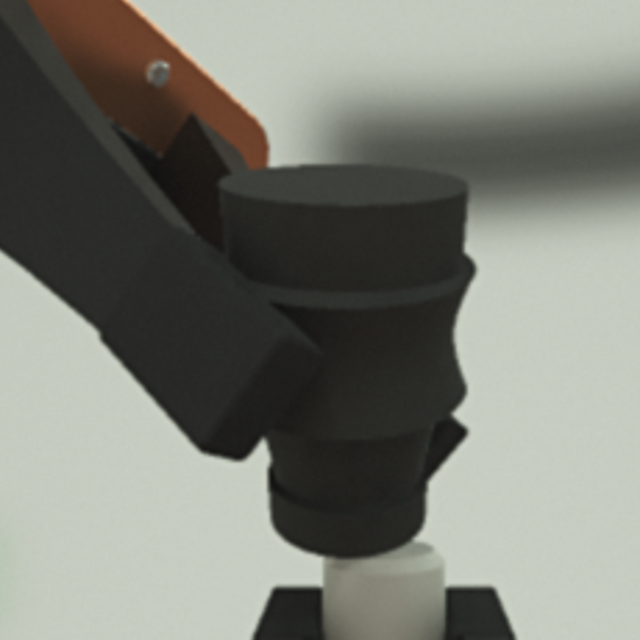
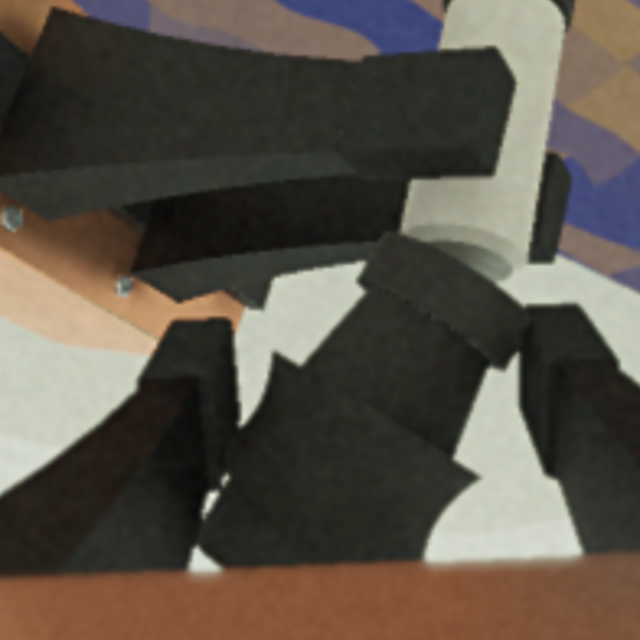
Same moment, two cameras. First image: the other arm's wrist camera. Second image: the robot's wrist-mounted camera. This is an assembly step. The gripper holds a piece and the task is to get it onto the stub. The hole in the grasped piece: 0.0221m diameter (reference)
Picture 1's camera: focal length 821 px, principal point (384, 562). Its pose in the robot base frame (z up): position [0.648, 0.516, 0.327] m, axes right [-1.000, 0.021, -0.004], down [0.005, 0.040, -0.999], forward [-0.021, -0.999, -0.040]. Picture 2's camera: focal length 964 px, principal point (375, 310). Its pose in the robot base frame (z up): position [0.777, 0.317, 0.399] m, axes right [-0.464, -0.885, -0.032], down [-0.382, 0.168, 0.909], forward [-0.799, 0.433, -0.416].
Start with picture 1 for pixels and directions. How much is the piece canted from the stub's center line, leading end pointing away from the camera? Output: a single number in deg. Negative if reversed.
23
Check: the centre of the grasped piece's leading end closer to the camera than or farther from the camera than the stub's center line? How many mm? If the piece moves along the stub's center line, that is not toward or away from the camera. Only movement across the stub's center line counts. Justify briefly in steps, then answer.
Picture 1: leading end at (348, 514), stub at (383, 548)
Picture 2: leading end at (458, 278), stub at (459, 263)
Let g be the gap along the axis, d the offset away from picture 1's camera, and s the offset to the right in picture 1
s ≈ -6.2 mm
In picture 1 it looks 6.1 mm out along the axis: 0.98 g + 0.21 d = 6.1
In picture 2 it looks 0.2 mm across the axis (right is positive): 0.89 d + 0.46 s = 0.2
Solving: g = 5.5 mm, d = 3.4 mm
Final answer: 3.4 mm farther
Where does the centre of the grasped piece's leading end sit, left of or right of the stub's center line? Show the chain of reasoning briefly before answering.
Leading end at (348, 514), stub at (383, 548)
Gap along the axis ≈ 5.5 mm
Pushed straight on, it lands at (348, 544)
Its miss has a component of 35.1 px left
Scale that way ≈ 5.66 px/mm
Offset = 35.1 / 5.66 = 6.2 mm
Final answer: Left
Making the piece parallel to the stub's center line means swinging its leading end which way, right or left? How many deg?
0°
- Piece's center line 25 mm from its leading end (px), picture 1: (347, 382)
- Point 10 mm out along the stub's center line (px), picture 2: (449, 319)
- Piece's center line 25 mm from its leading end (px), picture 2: (376, 413)
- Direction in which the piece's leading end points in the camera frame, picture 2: [0.52, -0.85, 0.10]
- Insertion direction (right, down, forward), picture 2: [0.20, -0.92, 0.33]
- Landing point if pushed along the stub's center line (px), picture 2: (464, 246)
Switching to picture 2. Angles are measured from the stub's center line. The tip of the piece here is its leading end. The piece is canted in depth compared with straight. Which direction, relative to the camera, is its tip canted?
Toward the camera
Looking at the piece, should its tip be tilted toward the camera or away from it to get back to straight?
away
